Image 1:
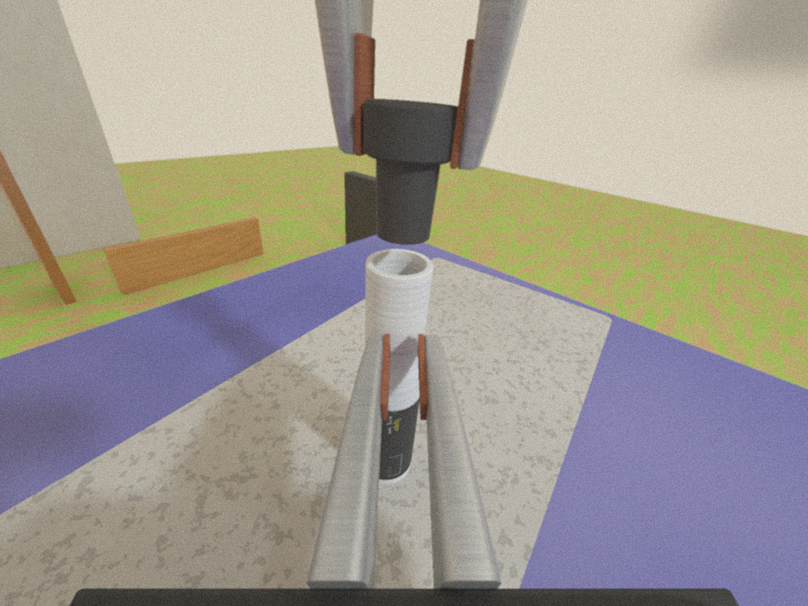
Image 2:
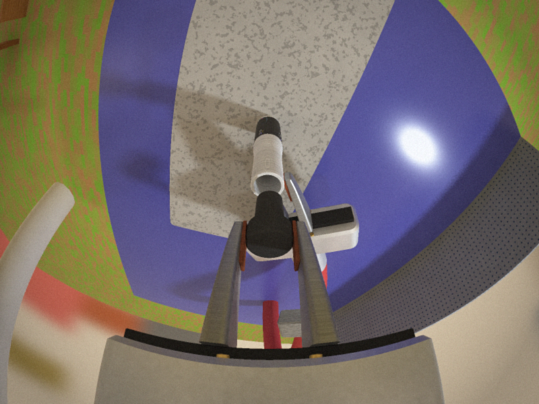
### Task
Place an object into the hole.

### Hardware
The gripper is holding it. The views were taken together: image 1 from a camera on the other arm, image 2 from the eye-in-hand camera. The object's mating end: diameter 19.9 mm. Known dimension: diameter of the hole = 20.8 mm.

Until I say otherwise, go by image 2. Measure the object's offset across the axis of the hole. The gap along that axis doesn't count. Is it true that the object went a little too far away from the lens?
Yes
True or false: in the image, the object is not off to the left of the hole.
True
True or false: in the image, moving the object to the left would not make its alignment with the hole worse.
True
